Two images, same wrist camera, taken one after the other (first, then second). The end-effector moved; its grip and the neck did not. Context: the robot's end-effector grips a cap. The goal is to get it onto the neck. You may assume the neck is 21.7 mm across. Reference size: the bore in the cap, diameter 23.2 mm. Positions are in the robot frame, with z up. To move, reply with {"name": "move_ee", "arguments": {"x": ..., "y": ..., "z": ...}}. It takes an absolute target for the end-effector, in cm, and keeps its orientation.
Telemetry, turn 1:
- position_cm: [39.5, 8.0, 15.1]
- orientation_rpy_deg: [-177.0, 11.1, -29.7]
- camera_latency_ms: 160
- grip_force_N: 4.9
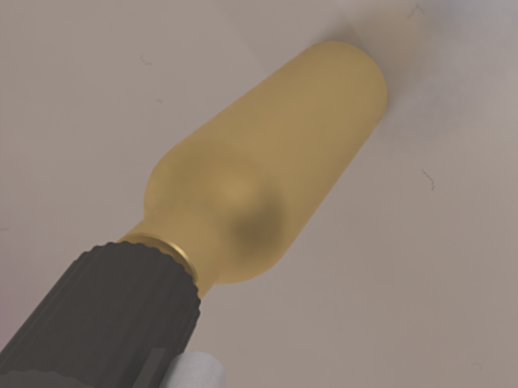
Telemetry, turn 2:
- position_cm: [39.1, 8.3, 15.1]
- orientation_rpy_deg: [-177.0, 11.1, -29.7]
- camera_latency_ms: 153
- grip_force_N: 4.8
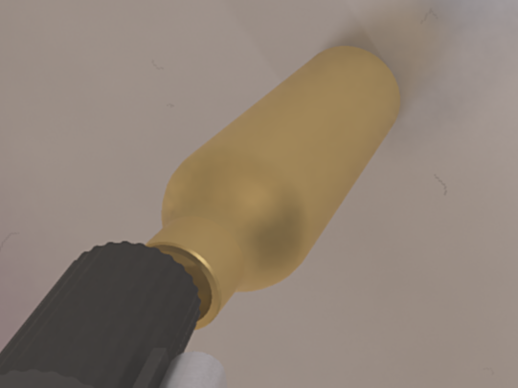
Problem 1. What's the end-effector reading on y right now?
8.3
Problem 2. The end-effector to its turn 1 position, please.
{"name": "move_ee", "arguments": {"x": 39.5, "y": 8.0, "z": 15.1}}
